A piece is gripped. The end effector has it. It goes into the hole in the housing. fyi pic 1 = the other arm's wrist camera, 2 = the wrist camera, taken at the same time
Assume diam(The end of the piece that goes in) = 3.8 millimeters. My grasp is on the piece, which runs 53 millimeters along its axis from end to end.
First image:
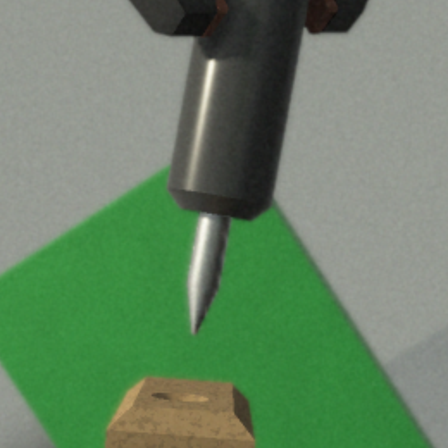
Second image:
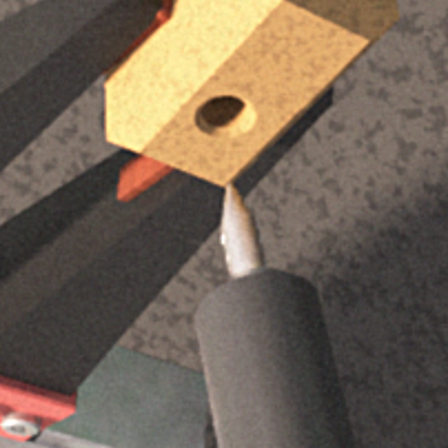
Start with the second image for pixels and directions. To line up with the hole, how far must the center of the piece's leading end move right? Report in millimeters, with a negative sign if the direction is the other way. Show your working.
Tip at [229, 184], hole at [225, 117]
Gap along the axis ≈ 7.6 mm
Pushed straight in, it lands at [224, 130]
Its miss has a component of 1.5 px left
Scale that way ≈ 9.38 px/mm
Offset = 1.5 / 9.38 = 0.2 mm
Answer: 0.2
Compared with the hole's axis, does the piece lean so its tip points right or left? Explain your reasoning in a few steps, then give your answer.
Tip at [229, 184]
30 mm back along its center line: [284, 433]
If it were straight, that would be at [251, 431]
The difference has a component of 32.6 px right
At about 10.83 px/mm, that's 32.6 / 10.83 = 3.0 mm
Its rear end leans asin(3.0 / 30) = 6° that way, so its tip points left
Answer: Left
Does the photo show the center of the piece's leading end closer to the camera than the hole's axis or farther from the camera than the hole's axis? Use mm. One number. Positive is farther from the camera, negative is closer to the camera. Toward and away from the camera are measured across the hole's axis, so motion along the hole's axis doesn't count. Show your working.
The second image: tip at [229, 184], hole at [225, 117]
The first image: tip at [194, 334], hole at [179, 397]
Let g be the gap along the axis, d the offset away from the second image's camera, and s the offset to the right in the second image
s ≈ -0.2 mm
In the second image it looks 7.0 mm out along the axis: 0.74 g + 0.68 d = 7.0
In the first image it looks 7.3 mm out along the axis: 0.99 g - 0.11 d + 0.08 s = 7.3
Solving: g = 7.6 mm, d = 2.0 mm
Answer: 2.0
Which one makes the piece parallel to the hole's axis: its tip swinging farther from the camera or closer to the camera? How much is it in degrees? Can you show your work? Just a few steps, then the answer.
If it were straight, the piece would be seen about 50° from end-on
It's seen about 52° from end-on
Its rear end leans 52 - 50 = 2° farther from the camera, so its tip points closer to the camera
Answer: Farther, 2 degrees
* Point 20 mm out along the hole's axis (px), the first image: [192, 226]
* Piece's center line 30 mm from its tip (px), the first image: [240, 78]
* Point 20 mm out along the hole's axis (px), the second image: [238, 266]
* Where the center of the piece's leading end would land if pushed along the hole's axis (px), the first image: [189, 400]
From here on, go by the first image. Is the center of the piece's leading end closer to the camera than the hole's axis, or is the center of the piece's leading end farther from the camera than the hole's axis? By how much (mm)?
Closer, 1.8 mm
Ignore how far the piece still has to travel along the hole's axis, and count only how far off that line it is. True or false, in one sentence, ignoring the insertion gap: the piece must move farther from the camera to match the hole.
True, it must move farther from the camera.
